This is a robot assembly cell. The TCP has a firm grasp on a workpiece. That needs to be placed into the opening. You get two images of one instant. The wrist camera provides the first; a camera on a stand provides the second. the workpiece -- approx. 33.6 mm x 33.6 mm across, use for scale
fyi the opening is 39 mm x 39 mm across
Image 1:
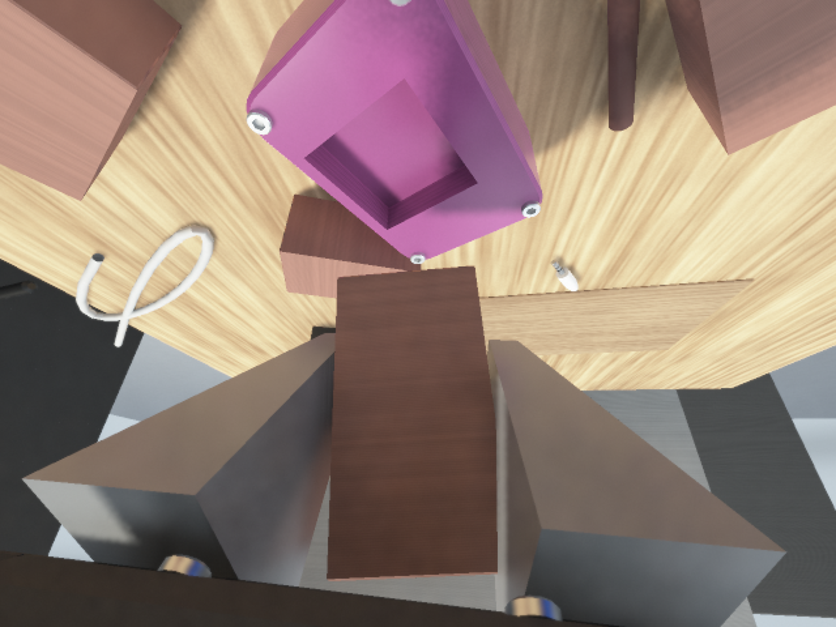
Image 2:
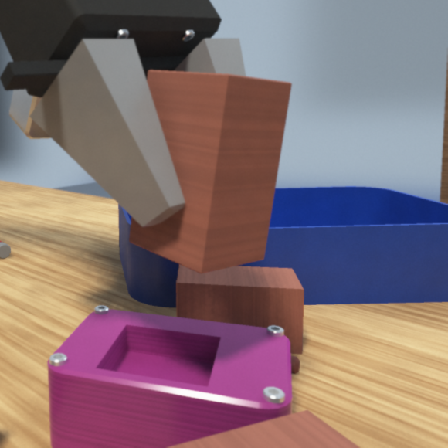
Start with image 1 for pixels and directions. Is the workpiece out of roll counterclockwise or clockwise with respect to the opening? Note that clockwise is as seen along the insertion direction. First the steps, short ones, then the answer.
Across its tip, its midline runs from (355,303) to (468,293)
Matched to the opening, that would run from (370,313) to (461,280)
So it's rolled about 32° clockwise
Final answer: Clockwise
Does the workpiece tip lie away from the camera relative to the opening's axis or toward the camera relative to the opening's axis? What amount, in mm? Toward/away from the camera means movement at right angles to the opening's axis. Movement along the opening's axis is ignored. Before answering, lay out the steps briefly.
Image 1: tip at (411,298), opening at (393,171)
Image 2: tip at (195,251), opening at (161,351)
Let g be the gap along the axis, d the offset away from image 1's camera, and s the offset to the right in image 1
s ≈ 7.3 mm
In image 1 it looks 33.3 mm out along the axis: 0.64 g + 0.77 d - 0.04 s = 33.3
In image 2 it looks 34.4 mm out along the axis: 0.9 g - 0.35 d + 0.26 s = 34.4
Solving: g = 40.1 mm, d = 10.3 mm
Final answer: Away, 10.3 mm
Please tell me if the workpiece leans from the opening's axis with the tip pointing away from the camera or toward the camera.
Toward
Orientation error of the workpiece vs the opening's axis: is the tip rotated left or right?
Left
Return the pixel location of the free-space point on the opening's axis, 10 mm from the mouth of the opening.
(392,193)
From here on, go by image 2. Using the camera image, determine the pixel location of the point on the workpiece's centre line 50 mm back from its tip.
(214,110)
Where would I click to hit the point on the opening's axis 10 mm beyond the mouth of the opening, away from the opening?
(161,326)
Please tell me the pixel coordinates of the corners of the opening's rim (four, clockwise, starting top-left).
(126,324), (220,337), (207,386), (95,368)
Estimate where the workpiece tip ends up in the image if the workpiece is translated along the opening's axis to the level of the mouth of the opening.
(195,358)
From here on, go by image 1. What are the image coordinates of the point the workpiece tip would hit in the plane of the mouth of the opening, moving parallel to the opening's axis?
(414,198)
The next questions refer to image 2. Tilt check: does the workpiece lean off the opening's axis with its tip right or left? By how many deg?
Left, 7 deg
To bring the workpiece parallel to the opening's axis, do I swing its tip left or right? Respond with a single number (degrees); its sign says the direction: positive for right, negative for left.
7
